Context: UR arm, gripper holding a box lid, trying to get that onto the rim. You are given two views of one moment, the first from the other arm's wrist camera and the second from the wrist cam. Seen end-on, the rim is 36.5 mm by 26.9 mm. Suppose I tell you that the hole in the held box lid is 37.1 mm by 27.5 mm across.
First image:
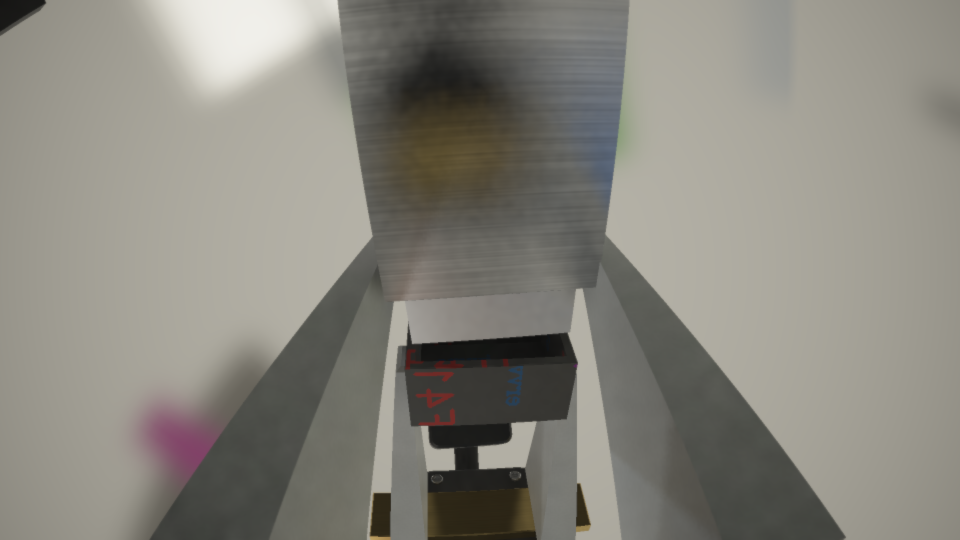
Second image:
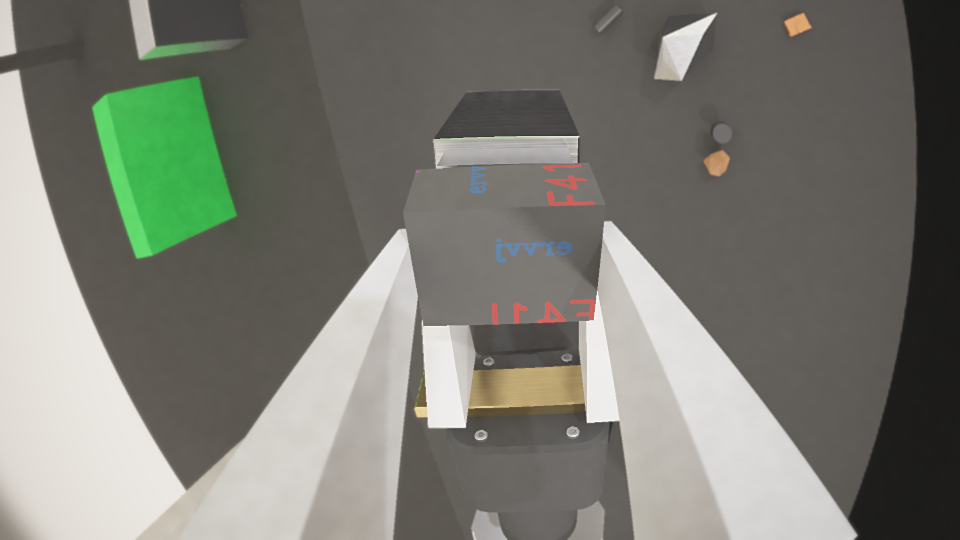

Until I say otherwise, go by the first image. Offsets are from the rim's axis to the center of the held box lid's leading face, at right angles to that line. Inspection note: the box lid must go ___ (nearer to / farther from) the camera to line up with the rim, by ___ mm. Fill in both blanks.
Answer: Nearer to, 0.9 mm
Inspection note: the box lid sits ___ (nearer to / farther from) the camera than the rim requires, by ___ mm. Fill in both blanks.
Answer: Farther from, 0.9 mm
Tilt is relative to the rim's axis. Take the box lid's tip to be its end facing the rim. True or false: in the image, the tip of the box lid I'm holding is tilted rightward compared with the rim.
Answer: True
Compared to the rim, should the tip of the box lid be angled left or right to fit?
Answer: Left.
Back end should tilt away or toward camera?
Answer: away
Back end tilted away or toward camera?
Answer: toward
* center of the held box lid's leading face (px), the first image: (487, 325)
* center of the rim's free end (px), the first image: (487, 299)
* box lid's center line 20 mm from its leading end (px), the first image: (485, 379)
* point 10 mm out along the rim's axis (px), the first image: (487, 328)
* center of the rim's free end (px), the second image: (506, 210)
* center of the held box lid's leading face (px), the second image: (504, 221)
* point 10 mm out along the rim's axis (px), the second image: (504, 225)
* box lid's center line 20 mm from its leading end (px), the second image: (506, 268)
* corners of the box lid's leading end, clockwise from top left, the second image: (416, 169), (588, 162), (581, 268), (431, 274)
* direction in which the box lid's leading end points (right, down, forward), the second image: [0.02, -0.60, 0.80]
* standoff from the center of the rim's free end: 9.8 mm
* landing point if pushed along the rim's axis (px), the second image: (506, 207)
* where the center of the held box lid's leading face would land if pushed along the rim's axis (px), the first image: (486, 297)
